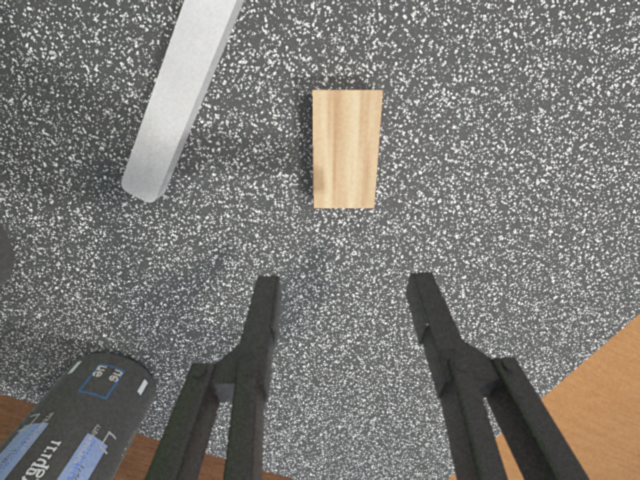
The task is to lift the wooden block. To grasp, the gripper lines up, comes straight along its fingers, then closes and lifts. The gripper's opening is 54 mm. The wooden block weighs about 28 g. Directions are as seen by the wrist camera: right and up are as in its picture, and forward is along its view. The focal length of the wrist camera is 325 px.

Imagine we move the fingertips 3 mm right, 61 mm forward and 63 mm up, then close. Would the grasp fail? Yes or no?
No

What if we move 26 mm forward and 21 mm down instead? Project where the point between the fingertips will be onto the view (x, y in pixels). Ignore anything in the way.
[340, 318]

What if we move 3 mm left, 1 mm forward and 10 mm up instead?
[337, 260]

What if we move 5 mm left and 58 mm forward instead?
[329, 271]

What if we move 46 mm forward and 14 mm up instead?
[337, 248]

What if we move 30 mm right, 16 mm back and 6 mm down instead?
[427, 306]

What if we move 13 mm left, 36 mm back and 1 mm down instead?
[310, 302]

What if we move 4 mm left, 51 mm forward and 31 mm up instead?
[331, 218]

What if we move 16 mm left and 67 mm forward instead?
[310, 269]
